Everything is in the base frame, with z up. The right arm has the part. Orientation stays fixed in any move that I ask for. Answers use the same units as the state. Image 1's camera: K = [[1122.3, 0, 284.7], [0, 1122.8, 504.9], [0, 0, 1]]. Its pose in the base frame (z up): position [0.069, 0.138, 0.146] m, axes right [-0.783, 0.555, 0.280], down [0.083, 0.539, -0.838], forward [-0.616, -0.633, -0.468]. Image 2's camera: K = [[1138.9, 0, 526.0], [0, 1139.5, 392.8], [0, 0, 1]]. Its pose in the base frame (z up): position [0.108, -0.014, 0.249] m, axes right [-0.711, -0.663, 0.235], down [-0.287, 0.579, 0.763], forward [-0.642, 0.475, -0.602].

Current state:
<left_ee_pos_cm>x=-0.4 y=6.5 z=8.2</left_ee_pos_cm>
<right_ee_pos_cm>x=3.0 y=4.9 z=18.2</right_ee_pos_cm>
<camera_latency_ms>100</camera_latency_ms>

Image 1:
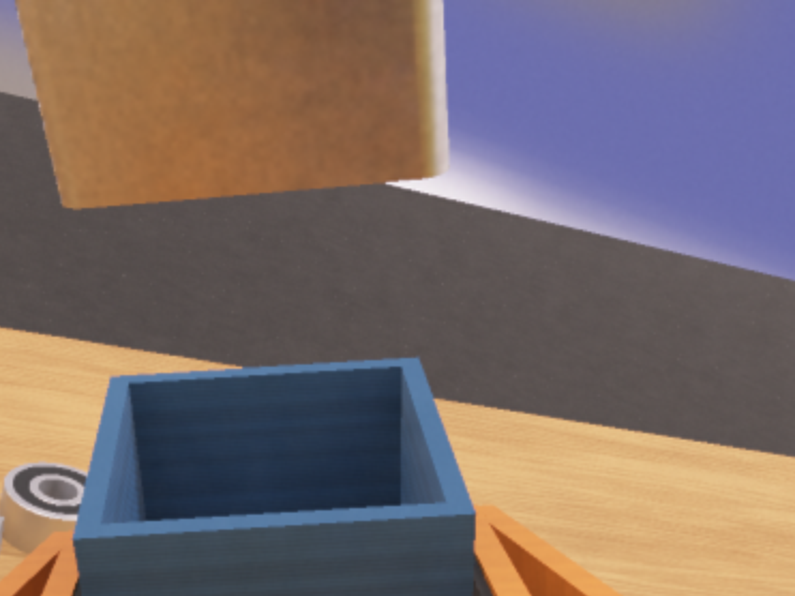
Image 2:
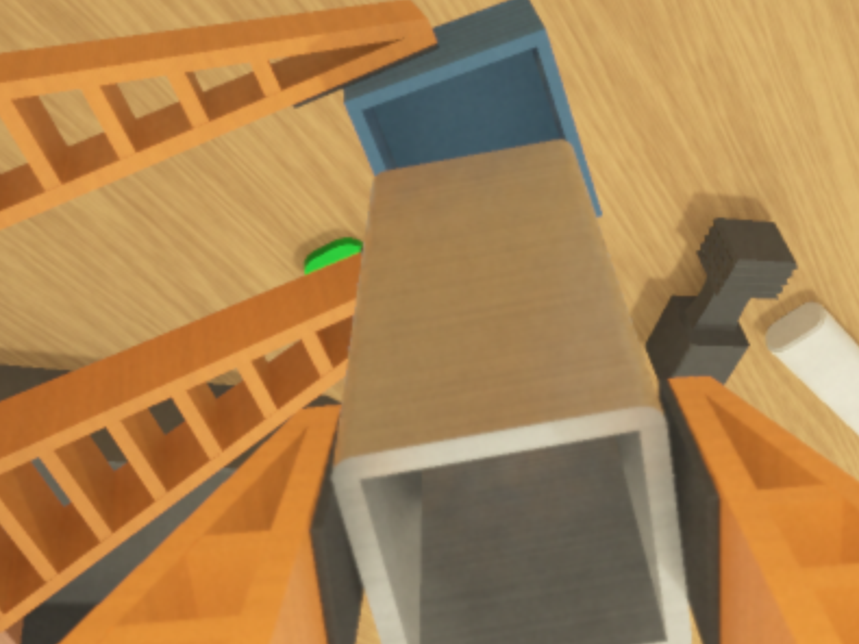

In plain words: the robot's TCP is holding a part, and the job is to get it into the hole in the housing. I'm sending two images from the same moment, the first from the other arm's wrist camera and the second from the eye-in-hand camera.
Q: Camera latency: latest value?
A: 100 ms
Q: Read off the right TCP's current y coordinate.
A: 4.9
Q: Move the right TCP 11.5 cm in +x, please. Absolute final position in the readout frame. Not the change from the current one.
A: x=14.5 y=4.9 z=18.2
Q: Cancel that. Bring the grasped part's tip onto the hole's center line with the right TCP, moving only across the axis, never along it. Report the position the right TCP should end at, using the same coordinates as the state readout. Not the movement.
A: x=3.0 y=4.6 z=18.1
